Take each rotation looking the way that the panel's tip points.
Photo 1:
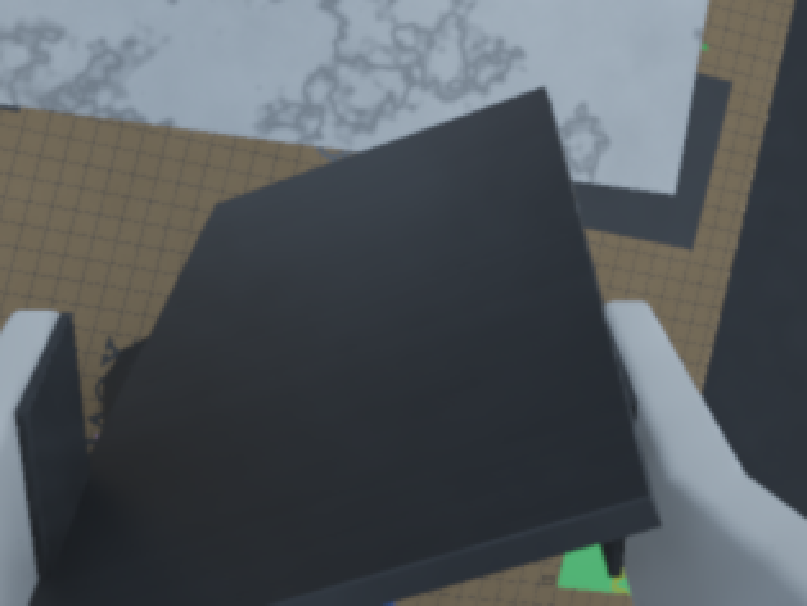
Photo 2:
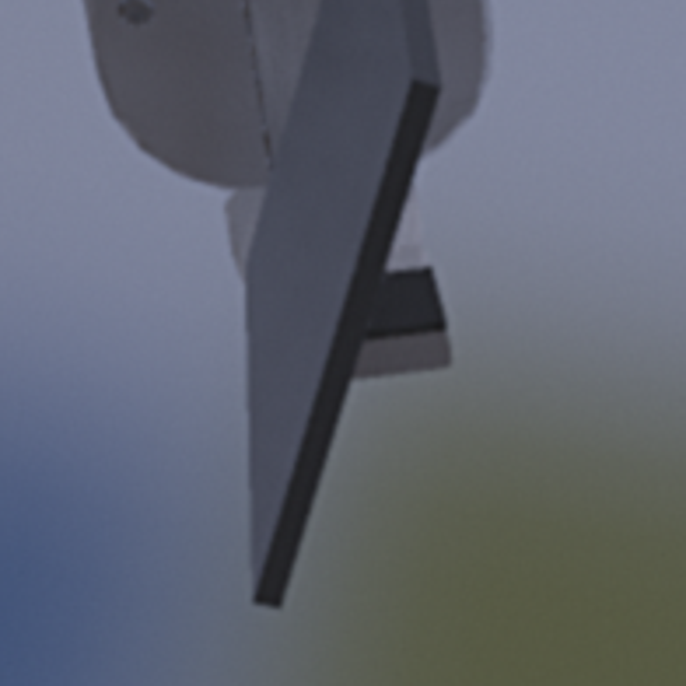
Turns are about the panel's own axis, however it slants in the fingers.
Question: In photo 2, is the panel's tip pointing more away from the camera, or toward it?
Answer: Toward
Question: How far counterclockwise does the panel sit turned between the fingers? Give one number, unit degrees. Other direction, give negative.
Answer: +22.5
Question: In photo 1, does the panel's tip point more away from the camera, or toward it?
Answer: Away
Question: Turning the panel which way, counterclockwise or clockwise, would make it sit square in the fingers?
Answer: Clockwise
